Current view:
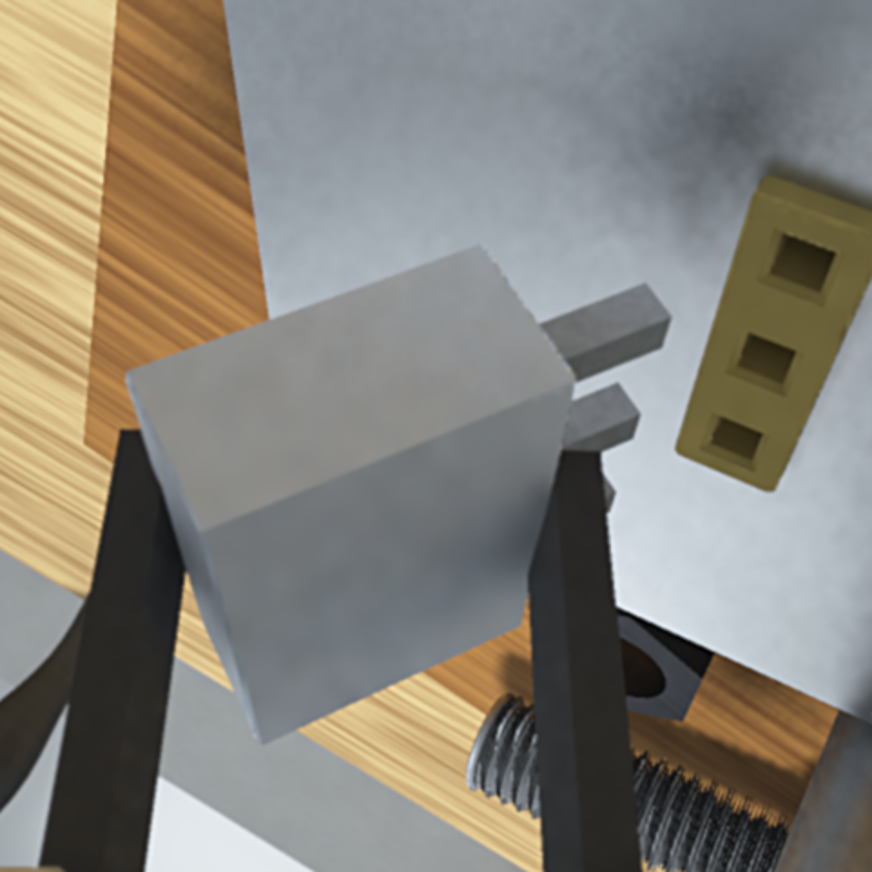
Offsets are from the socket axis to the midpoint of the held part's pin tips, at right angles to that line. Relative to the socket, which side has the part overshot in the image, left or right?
Left

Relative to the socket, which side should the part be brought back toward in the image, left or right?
Right

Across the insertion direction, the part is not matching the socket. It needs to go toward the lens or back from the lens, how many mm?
Back from the lens, 4.8 mm.

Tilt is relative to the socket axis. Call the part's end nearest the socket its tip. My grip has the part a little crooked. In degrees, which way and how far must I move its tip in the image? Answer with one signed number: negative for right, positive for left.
34°

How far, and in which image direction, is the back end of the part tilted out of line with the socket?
34° to the left

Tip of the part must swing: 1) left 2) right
1

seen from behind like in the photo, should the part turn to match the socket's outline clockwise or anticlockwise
anticlockwise

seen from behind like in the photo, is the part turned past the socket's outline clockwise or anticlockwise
clockwise

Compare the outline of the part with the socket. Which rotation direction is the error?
Clockwise
